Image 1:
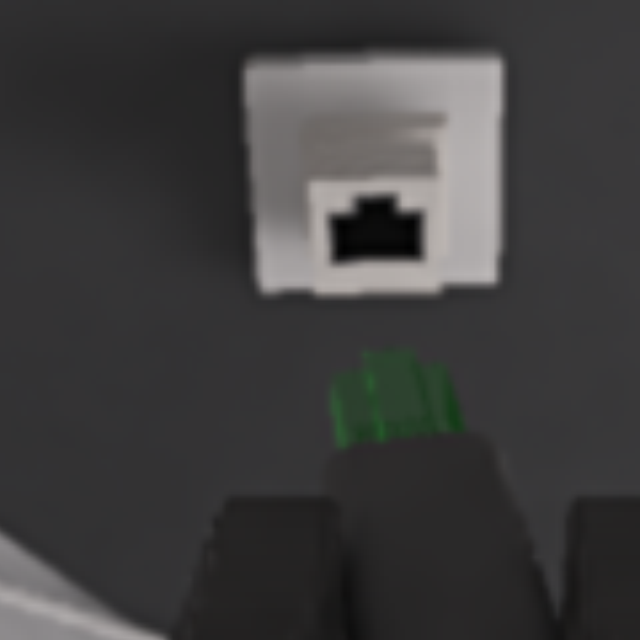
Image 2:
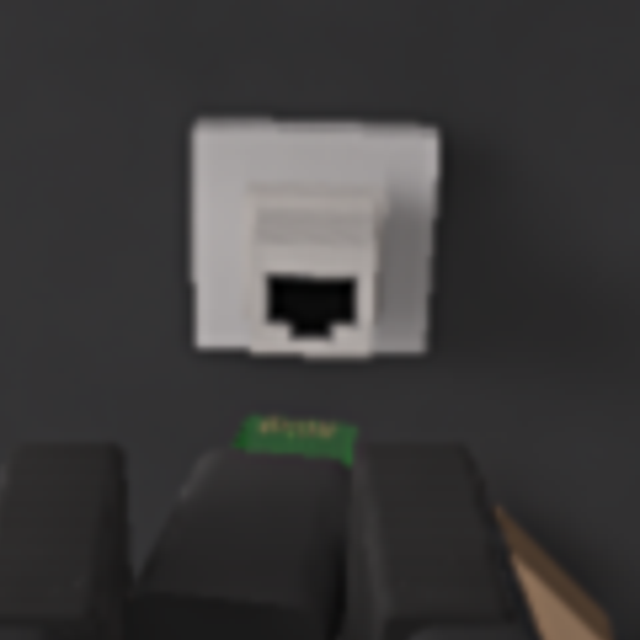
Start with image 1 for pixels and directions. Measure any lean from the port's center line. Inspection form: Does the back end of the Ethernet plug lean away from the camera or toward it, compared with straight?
The back end leans 5.9° away from the camera.
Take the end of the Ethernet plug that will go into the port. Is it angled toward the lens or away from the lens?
Toward the lens
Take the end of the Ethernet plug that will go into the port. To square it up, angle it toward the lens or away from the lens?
Away from the lens
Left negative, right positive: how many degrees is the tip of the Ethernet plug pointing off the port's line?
-7.2°
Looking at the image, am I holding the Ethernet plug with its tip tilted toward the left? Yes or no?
Yes
